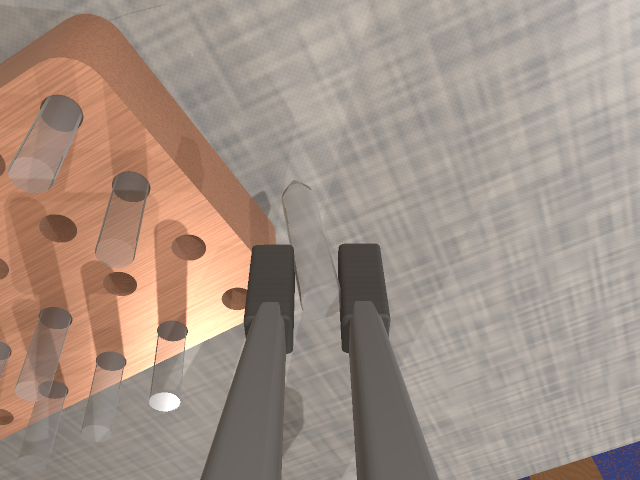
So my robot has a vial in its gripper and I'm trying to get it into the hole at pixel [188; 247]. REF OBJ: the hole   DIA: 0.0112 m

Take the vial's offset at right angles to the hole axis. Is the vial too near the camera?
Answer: Yes
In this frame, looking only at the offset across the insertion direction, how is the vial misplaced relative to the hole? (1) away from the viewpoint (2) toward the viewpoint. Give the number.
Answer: 2
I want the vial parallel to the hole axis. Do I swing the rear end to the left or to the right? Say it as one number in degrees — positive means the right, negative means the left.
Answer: -2
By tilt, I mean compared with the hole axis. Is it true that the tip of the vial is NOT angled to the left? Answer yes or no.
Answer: no
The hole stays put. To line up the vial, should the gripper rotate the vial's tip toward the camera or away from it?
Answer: Rotate the tip 4° toward the camera.
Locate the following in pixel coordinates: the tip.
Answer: x=294, y=183
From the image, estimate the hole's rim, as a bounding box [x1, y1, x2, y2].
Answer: [171, 234, 206, 260]
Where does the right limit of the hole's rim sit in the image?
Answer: x=206, y=247
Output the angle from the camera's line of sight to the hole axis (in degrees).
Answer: 39°
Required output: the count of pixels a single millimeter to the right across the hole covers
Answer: 3.1
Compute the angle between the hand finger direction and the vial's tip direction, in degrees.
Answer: 9°
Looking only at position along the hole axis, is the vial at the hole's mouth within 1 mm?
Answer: yes
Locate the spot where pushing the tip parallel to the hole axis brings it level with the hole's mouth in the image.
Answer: x=294, y=183
